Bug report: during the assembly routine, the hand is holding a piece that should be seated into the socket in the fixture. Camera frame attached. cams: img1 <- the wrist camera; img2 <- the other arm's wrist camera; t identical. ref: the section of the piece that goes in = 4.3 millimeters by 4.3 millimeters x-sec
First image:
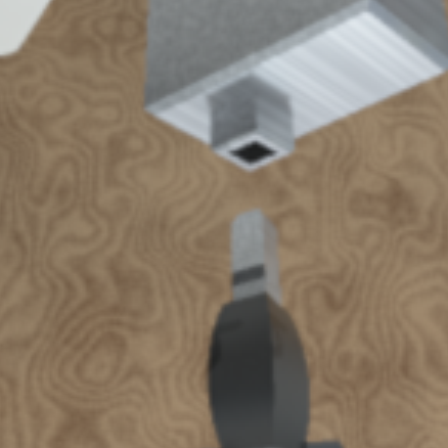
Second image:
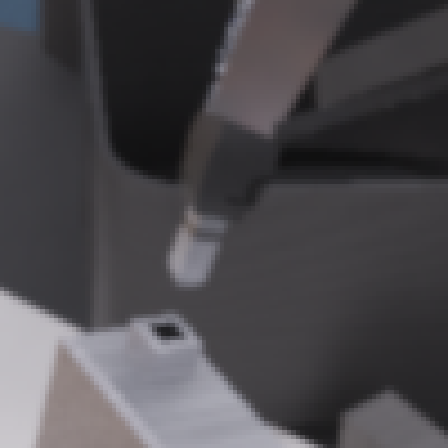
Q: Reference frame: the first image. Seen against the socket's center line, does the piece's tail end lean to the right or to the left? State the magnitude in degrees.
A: 0°

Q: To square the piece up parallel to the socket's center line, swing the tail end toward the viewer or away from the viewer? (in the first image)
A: away

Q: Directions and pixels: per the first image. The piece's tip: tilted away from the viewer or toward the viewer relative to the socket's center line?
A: away

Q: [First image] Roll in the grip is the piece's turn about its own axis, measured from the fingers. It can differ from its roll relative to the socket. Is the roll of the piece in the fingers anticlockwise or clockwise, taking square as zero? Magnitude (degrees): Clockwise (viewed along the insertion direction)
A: Can't tell exactly from this view: somewhere between 16° anticlockwise and 52° anticlockwise. I'd look again from closer, or from another side.

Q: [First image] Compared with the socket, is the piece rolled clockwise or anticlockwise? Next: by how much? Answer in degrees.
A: Can't tell exactly from this view: probably between 45° clockwise and 9° clockwise. A closer look or another angle would help.
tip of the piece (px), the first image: (253, 216)
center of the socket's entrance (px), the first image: (253, 152)
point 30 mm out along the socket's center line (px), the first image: (260, 389)
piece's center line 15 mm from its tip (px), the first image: (257, 331)
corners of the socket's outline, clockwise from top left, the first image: (227, 152), (255, 139), (279, 152), (250, 165)
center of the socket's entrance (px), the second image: (167, 331)
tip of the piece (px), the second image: (183, 278)
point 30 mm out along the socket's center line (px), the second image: (217, 149)
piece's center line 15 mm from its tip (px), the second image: (217, 190)
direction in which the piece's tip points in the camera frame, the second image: [-0.32, 0.75, 0.58]
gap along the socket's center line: 9.1 mm
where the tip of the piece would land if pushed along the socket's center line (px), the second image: (169, 331)
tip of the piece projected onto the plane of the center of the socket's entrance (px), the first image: (251, 152)

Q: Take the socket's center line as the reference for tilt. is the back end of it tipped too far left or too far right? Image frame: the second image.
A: right

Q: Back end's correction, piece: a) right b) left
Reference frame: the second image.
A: b
